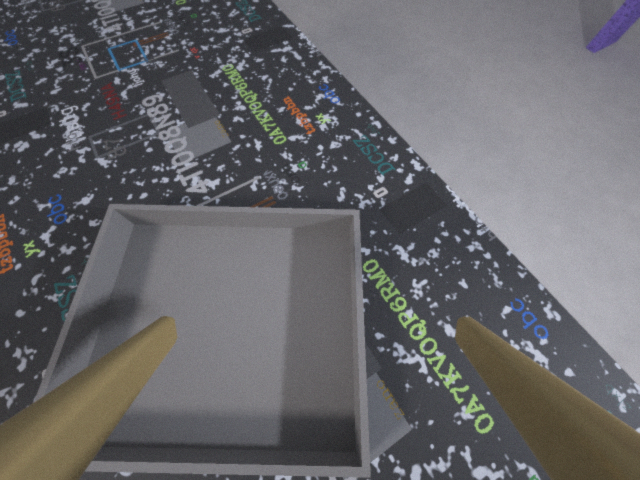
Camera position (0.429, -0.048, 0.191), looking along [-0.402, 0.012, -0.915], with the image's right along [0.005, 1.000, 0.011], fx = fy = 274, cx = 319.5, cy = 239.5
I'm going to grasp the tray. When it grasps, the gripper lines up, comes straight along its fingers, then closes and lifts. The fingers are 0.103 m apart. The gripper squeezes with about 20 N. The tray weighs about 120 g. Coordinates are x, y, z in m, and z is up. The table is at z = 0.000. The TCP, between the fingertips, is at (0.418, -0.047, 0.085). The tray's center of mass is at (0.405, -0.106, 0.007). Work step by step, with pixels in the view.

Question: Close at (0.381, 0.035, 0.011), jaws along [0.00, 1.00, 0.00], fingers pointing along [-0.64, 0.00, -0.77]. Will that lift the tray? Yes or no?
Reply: Open fingertips: (363, 281) and (515, 281)
Their height above the table: 0.011 m
Way in: a finger hits the tray at (363, 306).
Answer: No
